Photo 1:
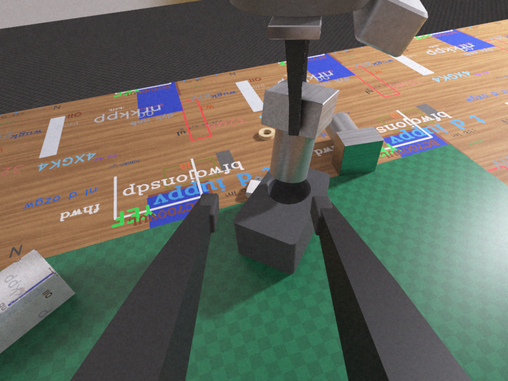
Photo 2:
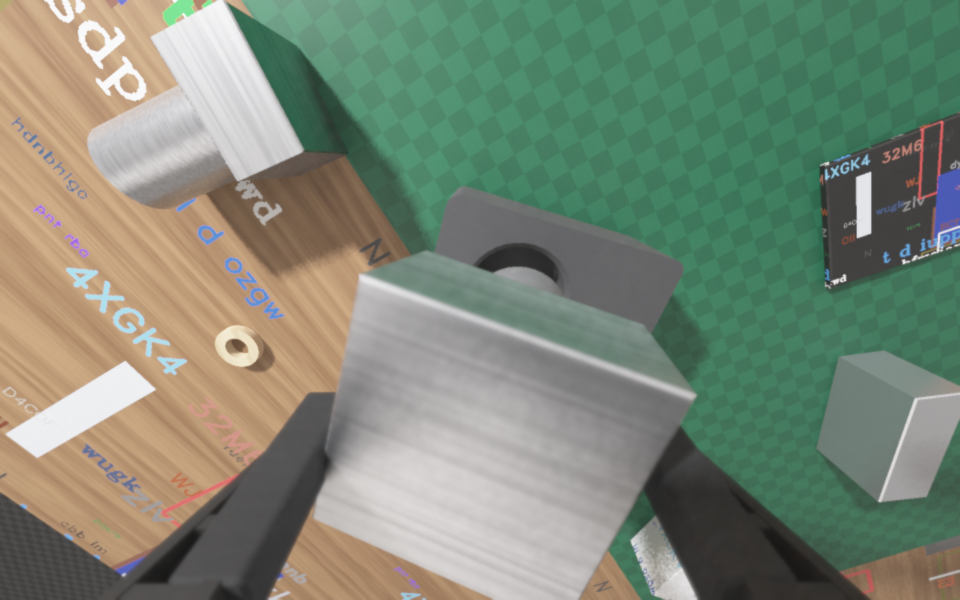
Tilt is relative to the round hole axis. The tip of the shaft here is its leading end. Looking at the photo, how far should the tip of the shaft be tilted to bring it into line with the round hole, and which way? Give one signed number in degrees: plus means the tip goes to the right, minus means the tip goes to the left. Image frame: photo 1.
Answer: 8°
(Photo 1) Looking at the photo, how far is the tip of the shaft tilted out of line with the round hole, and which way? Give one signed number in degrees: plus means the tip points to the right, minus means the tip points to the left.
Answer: -8°
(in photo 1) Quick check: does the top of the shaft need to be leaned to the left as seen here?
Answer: Yes.
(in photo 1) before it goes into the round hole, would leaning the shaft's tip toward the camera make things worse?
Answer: yes
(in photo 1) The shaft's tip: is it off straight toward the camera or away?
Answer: Toward, by 11°.
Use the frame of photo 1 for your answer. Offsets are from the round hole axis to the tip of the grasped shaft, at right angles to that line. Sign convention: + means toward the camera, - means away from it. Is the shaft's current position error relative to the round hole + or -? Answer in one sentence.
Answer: The error is -.
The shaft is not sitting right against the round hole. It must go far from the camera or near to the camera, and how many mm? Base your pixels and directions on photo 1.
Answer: Near to the camera, by 1.2 mm.
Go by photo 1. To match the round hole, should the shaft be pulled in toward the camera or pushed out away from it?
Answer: Pulled in
